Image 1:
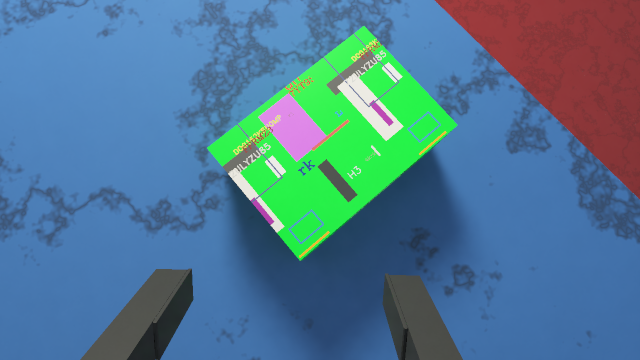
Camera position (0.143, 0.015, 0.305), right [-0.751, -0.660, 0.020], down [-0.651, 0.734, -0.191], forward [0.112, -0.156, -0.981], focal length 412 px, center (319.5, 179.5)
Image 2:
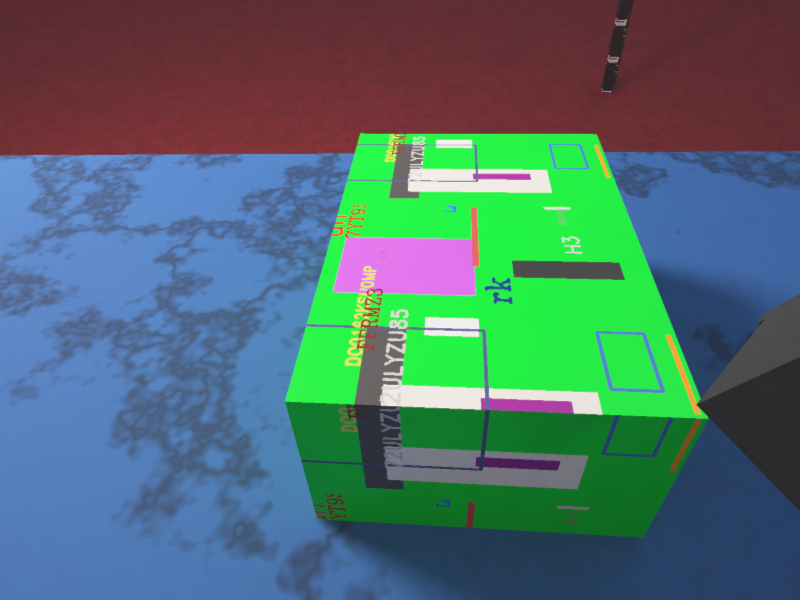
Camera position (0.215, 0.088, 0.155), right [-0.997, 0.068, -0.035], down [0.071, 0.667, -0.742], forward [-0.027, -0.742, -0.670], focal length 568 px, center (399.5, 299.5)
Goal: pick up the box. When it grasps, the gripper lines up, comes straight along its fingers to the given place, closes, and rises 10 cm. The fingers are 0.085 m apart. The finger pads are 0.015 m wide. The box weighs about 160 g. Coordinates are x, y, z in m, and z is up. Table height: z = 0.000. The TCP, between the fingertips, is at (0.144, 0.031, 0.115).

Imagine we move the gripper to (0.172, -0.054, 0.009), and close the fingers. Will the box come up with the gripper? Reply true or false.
false

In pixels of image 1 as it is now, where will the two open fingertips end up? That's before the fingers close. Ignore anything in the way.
(288, 161) and (402, 164)

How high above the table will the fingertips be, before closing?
0.009 m

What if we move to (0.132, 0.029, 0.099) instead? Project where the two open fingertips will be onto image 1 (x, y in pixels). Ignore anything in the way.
(221, 296) and (397, 300)

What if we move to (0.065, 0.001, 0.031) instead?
(351, 324) and (484, 328)
